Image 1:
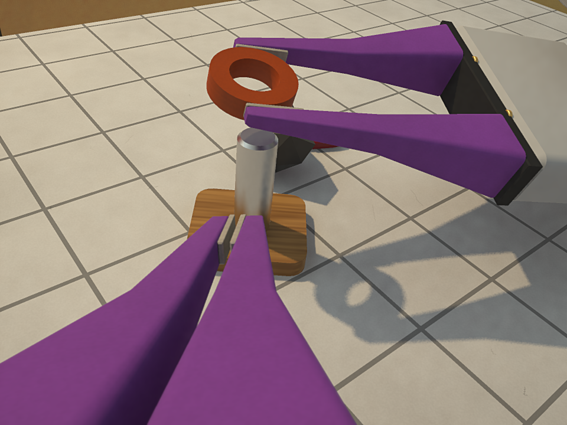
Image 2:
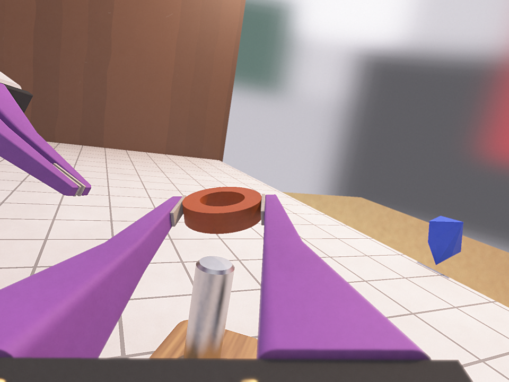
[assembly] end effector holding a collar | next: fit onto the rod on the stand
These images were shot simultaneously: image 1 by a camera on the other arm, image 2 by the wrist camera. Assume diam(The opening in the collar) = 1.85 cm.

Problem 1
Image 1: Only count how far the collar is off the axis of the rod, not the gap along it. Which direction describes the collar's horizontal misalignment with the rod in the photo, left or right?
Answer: Left

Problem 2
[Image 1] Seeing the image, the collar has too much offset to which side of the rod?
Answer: The left

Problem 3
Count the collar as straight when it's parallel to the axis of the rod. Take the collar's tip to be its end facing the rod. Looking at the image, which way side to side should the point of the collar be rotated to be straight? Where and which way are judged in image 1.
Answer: Right

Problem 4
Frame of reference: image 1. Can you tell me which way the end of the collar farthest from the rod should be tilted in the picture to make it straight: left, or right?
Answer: Left

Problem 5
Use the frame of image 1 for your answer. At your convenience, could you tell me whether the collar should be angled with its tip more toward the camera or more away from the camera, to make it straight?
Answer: Toward

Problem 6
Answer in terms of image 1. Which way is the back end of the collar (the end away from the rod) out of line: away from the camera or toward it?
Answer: Toward it

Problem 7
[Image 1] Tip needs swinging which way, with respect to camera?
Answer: Toward the camera.
